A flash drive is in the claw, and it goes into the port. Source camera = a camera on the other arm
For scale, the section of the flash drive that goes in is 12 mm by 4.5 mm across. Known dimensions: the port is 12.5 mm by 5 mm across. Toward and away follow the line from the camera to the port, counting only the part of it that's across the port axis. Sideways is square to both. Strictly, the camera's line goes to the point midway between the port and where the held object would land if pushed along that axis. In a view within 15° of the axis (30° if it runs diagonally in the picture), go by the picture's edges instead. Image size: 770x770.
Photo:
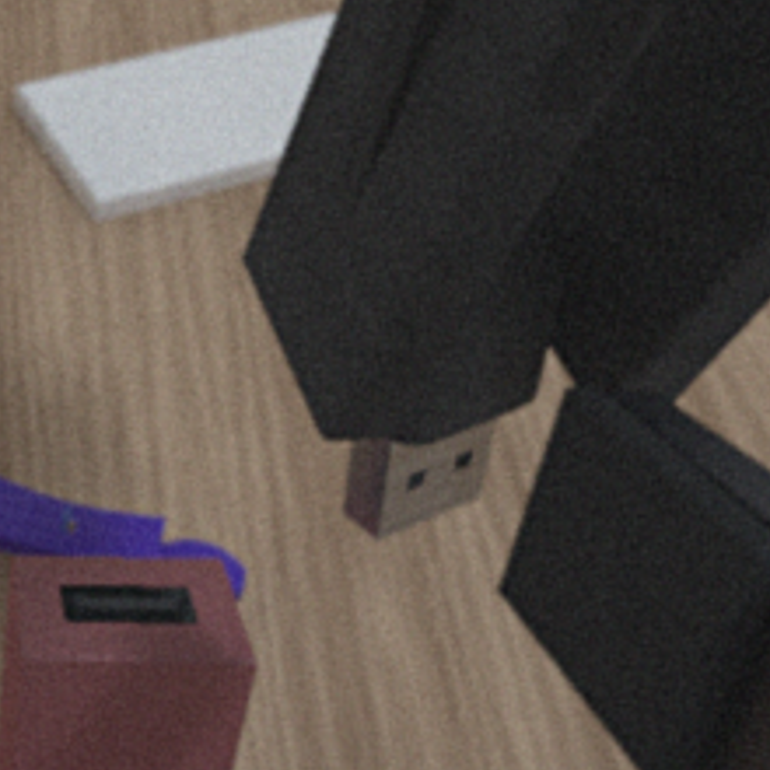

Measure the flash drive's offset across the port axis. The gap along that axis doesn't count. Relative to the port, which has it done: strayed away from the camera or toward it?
away

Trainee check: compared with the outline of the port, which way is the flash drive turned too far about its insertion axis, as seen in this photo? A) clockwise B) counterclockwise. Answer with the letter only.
B

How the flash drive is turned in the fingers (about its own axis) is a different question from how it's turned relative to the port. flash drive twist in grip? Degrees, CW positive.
-16.6°
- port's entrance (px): (127,604)
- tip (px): (410,506)
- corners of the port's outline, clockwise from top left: (58,583), (188,586), (199,624), (64,622)
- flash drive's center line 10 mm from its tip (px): (426,416)
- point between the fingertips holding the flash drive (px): (439,333)
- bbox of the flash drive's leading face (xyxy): [340, 472, 481, 543]
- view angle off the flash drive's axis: 51.8°
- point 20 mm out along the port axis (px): (152,433)
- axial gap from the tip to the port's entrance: 11.1 mm
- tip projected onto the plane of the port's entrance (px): (383,596)
